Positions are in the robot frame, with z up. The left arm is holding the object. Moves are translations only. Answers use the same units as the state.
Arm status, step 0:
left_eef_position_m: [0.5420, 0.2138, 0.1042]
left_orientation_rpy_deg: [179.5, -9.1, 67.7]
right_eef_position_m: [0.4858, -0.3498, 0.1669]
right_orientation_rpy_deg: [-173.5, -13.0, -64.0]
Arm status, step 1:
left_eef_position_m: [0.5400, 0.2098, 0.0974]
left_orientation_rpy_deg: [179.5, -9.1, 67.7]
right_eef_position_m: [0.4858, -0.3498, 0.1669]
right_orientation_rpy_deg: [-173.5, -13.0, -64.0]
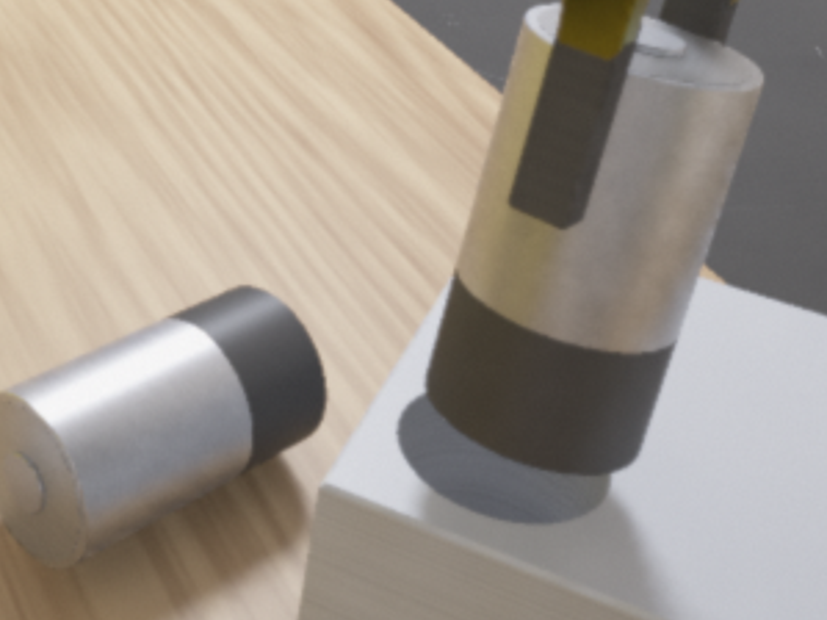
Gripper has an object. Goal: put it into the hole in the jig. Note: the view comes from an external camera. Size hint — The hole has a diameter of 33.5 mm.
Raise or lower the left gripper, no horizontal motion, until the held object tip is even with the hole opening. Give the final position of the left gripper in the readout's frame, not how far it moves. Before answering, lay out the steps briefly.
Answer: Now at [0.5400, 0.2098, 0.0974]
Move by [0.0000, 0.0000, -0.0111]
x: 0.5400 + 0.0000 = 0.5400
y: 0.2098 + 0.0000 = 0.2098
z: 0.0974 - 0.0111 = 0.0863
So: [0.5400, 0.2098, 0.0863]
